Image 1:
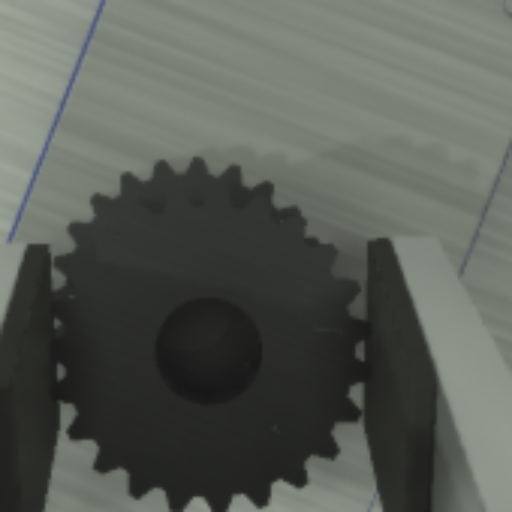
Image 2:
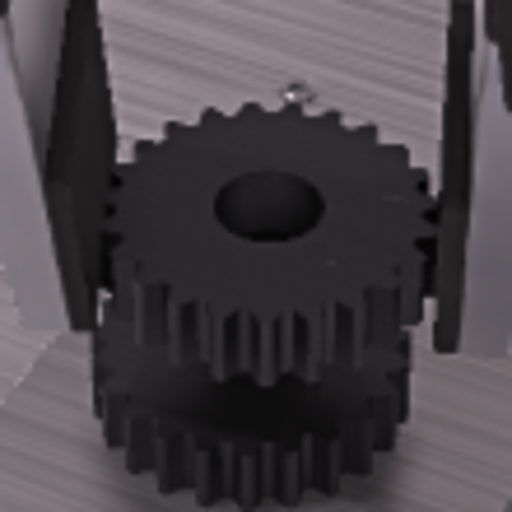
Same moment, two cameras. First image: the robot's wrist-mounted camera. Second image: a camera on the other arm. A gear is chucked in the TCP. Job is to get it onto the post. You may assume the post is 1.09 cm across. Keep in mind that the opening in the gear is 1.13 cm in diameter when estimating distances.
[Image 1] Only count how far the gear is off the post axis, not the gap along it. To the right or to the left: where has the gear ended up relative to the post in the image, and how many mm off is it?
To the right, 2.4 mm
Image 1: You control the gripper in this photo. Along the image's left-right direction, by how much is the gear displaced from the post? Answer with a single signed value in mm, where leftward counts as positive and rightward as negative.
-2.4 mm
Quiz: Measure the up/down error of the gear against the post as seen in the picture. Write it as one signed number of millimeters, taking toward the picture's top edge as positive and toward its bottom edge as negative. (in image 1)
-4.8 mm
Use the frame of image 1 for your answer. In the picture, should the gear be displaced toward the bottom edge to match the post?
No
